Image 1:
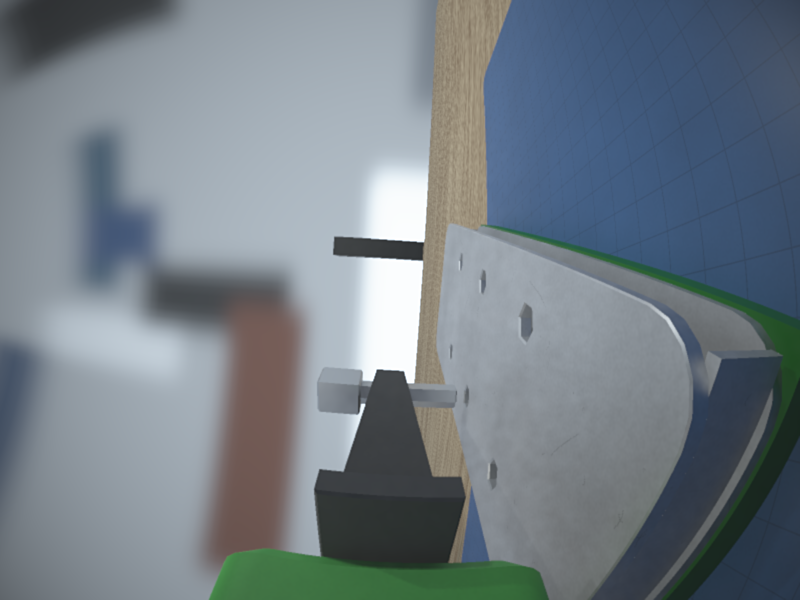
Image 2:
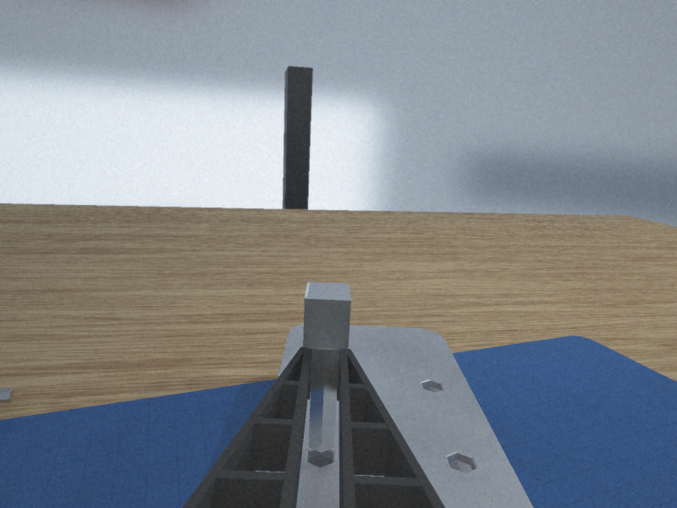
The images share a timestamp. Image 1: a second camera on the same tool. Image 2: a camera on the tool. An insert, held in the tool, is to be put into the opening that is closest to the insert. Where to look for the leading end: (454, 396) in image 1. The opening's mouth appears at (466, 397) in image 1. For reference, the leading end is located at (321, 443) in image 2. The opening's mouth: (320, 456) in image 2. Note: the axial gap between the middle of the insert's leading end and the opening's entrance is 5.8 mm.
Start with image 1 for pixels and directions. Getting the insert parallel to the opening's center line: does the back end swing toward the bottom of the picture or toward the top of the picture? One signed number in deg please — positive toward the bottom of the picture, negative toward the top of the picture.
0
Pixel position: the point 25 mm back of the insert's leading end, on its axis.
(405, 394)
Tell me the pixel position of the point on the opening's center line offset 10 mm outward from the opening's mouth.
(446, 396)
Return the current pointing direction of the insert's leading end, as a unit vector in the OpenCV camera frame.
[1.00, 0.06, 0.03]
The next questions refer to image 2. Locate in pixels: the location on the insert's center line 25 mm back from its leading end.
(323, 390)
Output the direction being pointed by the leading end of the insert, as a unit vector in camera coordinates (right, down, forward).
[-0.05, 0.96, 0.26]
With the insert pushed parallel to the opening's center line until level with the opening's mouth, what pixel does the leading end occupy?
(320, 456)
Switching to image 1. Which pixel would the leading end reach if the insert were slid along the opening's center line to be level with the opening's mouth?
(466, 396)
